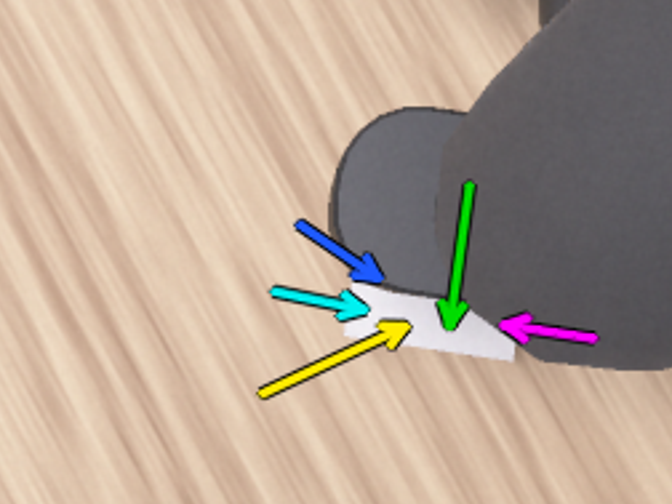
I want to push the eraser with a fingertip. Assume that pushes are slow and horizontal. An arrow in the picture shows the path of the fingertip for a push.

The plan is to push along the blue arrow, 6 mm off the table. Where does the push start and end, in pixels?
From (300, 224) to (378, 278)

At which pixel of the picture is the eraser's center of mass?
(431, 314)

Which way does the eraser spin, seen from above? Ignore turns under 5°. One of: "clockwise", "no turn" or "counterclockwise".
no turn
